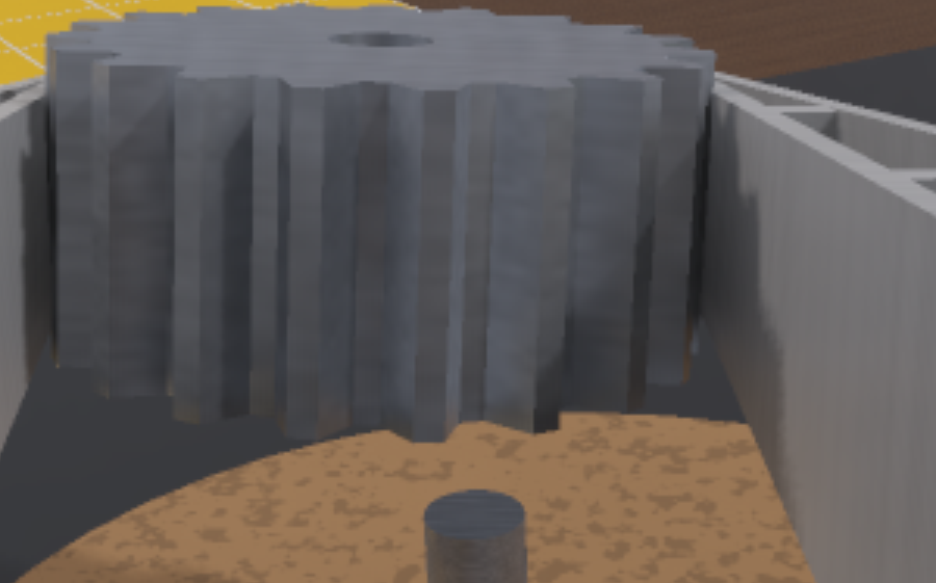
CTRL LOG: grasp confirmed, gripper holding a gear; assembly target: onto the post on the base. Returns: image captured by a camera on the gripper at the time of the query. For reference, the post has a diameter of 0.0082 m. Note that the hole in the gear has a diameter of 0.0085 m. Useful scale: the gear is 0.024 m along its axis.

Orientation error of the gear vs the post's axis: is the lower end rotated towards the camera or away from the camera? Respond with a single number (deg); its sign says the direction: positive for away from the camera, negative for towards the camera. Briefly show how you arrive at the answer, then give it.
If it were straight, the gear would be seen about 67° from end-on
It's seen about 73° from end-on
Its back end leans 73 - 67 = 6° away from the camera, so its lower end points towards the camera
So: -6
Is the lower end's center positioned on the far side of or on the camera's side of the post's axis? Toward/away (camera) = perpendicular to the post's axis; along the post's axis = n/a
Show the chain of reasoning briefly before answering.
Lower end at (372, 332), post at (474, 514)
Gap along the axis ≈ 13.7 mm
Pushed straight on, it lands at (382, 482)
Its miss has a component of 36.2 px away from the camera
Scale that way ≈ 5.91 px/mm
Offset = 36.2 / 5.91 = 6.1 mm
So: far side
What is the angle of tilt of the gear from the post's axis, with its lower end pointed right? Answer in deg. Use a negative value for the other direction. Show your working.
Lower end at (372, 332)
20 mm back along its center line: (379, 89)
If it were straight, that would be at (357, 96)
The difference has a component of 21.5 px right
At about 12.7 px/mm, that's 21.5 / 12.7 = 1.7 mm
Its back end leans asin(1.7 / 20) = 5° that way, so its lower end points left
So: -5
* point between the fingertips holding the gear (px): (377, 153)
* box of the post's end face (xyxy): [423, 489, 525, 539]
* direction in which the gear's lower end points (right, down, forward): [-0.03, 0.98, 0.18]
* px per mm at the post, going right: 12.5
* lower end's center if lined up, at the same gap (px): (466, 357)
